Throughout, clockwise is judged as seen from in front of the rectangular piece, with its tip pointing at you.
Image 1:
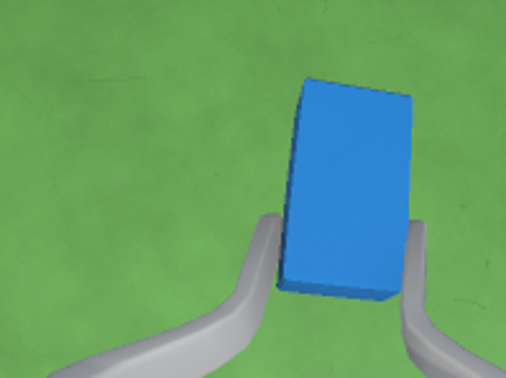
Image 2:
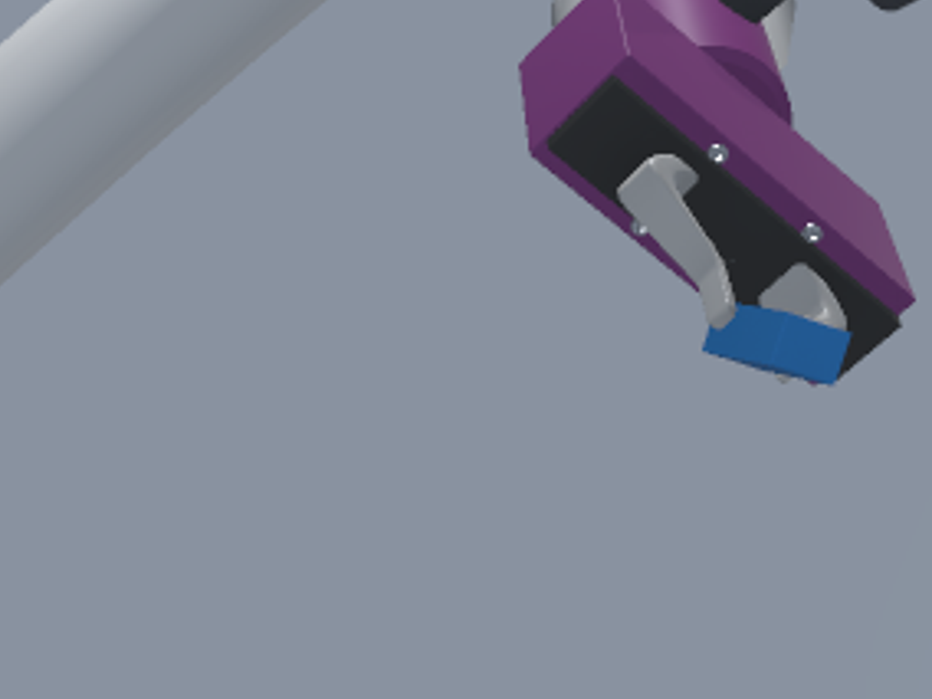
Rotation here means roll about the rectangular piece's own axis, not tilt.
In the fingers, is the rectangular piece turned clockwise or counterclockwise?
Counterclockwise

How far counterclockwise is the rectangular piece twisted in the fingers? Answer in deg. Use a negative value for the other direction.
19
